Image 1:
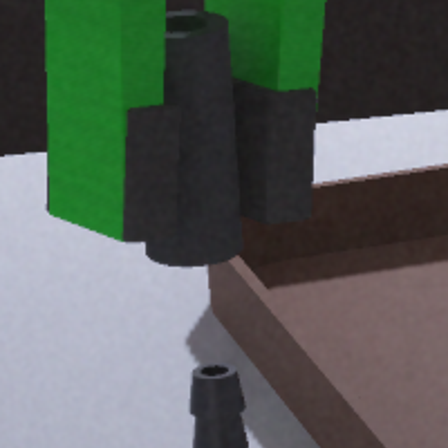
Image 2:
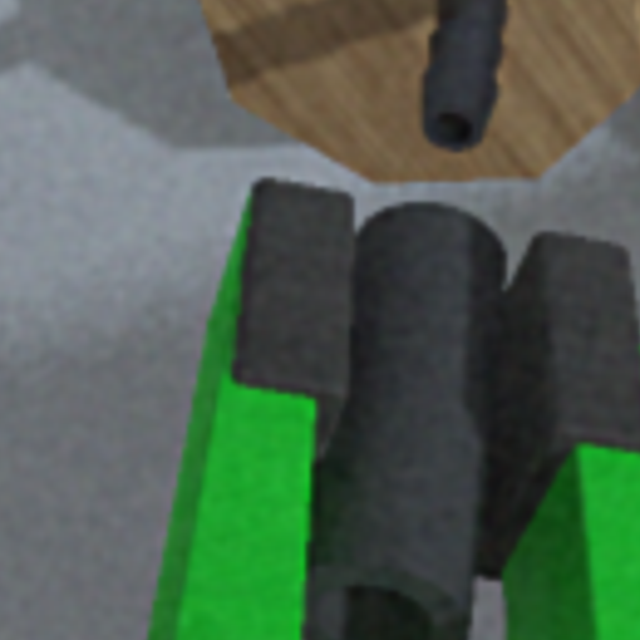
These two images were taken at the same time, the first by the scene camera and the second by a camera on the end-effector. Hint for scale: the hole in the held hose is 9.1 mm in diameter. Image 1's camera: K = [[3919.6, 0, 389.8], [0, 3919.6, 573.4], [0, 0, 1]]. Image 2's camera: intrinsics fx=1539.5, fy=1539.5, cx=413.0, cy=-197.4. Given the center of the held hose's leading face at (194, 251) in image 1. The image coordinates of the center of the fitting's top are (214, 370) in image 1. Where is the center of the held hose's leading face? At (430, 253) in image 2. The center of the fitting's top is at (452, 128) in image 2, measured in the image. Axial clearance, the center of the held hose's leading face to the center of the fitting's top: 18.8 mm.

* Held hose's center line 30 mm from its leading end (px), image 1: (180, 57)
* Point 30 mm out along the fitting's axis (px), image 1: (198, 181)
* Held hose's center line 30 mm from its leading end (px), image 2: (383, 555)
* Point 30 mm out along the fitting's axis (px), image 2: (414, 367)
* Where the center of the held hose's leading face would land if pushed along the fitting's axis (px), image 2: (453, 114)
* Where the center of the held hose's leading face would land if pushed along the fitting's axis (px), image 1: (204, 368)

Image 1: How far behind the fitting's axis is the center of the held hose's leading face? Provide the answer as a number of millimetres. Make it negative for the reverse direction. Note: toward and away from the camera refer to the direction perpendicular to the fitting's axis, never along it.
+1.2

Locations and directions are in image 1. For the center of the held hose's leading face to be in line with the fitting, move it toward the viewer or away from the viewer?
Toward

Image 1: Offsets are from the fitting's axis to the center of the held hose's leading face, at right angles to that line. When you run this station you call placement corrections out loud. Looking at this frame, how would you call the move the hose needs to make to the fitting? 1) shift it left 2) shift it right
2

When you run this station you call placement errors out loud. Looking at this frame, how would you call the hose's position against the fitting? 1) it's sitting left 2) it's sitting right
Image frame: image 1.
1
